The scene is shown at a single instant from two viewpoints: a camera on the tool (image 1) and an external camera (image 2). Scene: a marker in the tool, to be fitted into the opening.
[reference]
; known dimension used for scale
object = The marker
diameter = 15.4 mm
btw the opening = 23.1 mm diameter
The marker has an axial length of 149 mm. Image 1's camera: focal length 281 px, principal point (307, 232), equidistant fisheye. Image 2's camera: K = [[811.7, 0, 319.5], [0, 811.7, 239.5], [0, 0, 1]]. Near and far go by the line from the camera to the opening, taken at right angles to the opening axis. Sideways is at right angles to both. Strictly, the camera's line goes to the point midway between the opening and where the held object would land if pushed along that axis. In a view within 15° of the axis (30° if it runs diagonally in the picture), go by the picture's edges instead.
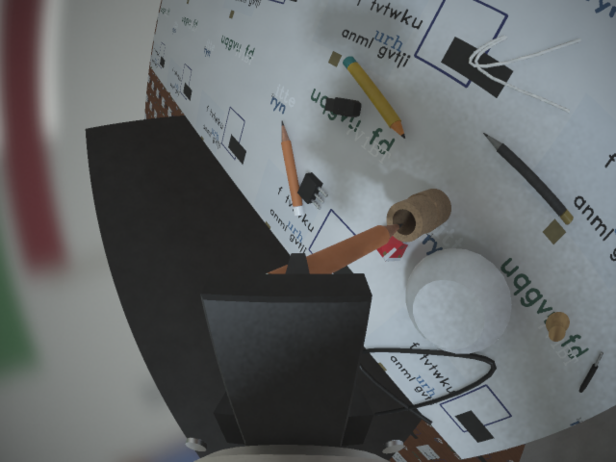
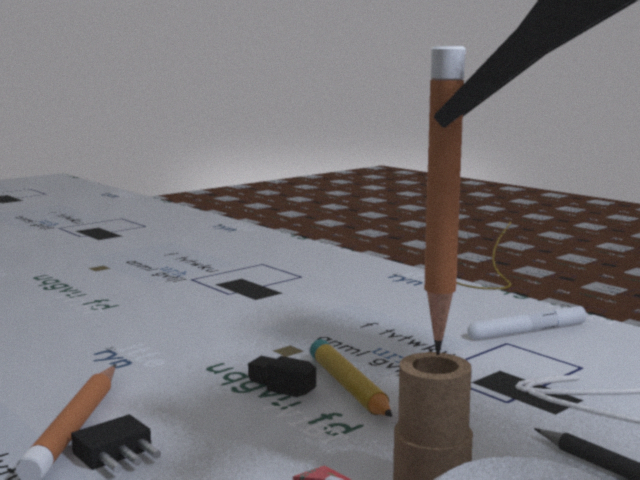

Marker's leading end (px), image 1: (401, 224)
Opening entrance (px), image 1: (403, 222)
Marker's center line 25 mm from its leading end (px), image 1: (386, 232)
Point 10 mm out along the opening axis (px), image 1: (398, 224)
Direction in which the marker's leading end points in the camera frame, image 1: [0.72, -0.26, 0.64]
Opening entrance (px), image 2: (435, 365)
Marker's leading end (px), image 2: (437, 355)
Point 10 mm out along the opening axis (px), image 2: (436, 346)
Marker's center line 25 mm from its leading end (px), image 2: (439, 307)
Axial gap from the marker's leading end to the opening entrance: 6 mm
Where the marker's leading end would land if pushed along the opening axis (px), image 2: (437, 365)
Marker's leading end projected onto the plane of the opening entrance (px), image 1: (405, 222)
